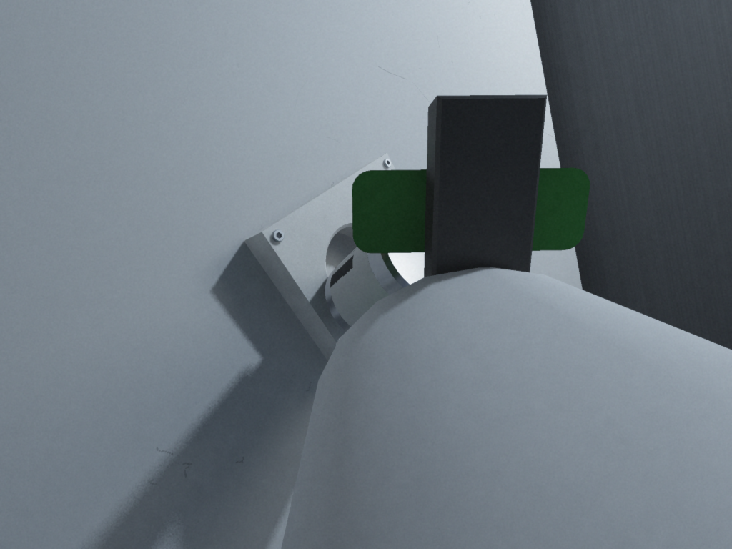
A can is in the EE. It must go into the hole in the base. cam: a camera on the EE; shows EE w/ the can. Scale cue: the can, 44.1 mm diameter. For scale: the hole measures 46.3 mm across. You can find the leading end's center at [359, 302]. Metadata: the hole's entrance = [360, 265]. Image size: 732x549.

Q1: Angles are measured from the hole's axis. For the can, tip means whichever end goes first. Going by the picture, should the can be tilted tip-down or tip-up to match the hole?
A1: tip-up
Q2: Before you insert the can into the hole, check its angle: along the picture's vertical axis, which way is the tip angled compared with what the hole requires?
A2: Down
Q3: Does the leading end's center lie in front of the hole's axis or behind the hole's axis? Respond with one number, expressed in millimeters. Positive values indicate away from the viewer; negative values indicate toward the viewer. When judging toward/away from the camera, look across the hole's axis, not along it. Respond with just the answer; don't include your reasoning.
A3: -11.3
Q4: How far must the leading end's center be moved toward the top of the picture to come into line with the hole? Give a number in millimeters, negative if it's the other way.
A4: +20.1
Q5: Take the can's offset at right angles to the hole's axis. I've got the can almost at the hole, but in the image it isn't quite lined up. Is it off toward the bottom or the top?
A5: bottom
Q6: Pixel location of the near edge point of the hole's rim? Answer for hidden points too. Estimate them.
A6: [328, 268]
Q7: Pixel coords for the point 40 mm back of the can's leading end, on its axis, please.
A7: [408, 265]
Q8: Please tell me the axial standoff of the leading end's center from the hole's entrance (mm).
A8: 7.6 mm
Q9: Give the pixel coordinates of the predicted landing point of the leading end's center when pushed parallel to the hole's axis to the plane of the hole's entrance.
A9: [351, 302]
